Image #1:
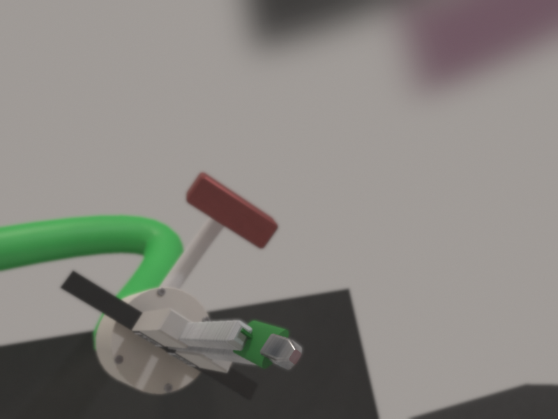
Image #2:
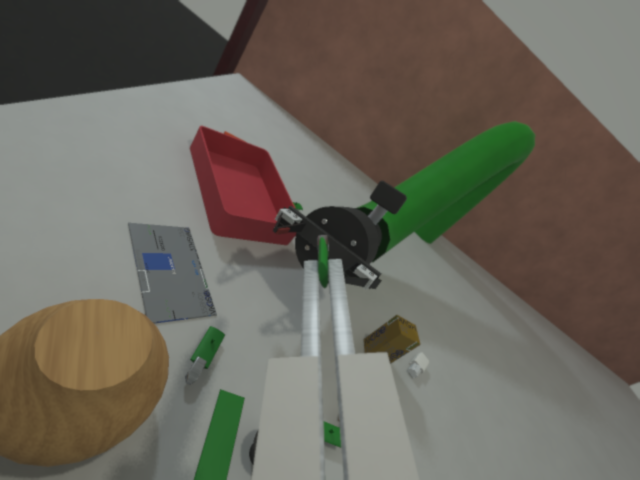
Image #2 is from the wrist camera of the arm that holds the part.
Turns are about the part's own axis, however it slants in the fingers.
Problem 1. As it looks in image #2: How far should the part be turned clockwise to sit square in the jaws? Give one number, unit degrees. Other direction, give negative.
4.3

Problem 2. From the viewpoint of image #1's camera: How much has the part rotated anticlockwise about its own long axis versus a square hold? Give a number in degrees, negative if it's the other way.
-4.3
